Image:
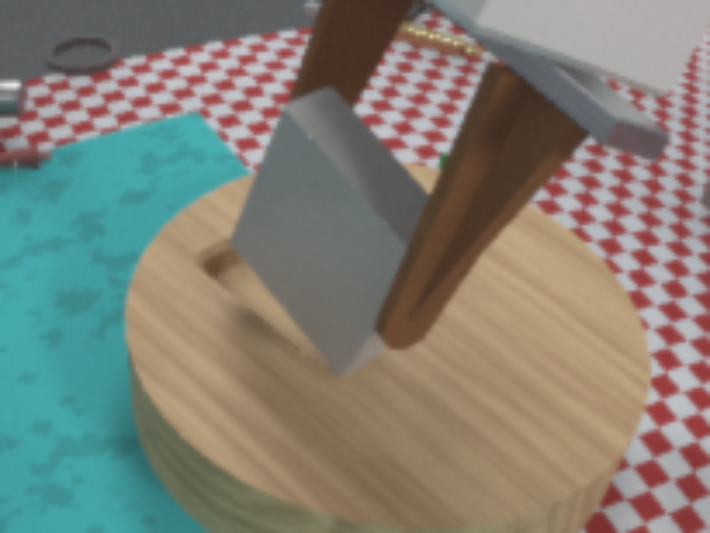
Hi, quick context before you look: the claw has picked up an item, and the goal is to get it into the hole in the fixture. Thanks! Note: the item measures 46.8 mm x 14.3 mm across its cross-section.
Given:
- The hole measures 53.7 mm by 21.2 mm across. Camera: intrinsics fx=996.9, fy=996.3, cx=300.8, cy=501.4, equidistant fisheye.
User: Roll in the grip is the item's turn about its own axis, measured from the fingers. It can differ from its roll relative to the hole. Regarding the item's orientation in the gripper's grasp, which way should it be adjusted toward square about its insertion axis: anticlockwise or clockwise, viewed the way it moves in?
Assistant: Clockwise
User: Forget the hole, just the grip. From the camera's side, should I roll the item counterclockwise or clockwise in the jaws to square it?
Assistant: clockwise
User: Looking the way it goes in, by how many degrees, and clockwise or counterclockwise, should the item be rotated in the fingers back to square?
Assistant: It should be rotated 19° clockwise back to square.
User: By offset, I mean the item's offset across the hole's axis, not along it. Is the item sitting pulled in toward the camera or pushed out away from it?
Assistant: Pulled in toward the camera, 11.0 mm.
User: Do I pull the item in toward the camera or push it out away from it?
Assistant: Push it out away from the camera, 11.0 mm.
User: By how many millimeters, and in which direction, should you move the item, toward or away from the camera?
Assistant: 11.0 mm away from the camera
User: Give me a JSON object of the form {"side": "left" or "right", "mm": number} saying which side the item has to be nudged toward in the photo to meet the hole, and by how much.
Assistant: {"side": "left", "mm": 4.0}
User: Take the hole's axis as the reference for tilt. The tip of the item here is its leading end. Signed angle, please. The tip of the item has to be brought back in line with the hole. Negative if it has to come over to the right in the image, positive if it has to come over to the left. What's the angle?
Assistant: -13°
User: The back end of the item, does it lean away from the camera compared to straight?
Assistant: No
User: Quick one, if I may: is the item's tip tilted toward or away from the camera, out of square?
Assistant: Away
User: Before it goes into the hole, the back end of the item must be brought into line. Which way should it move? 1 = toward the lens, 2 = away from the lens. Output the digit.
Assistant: 2
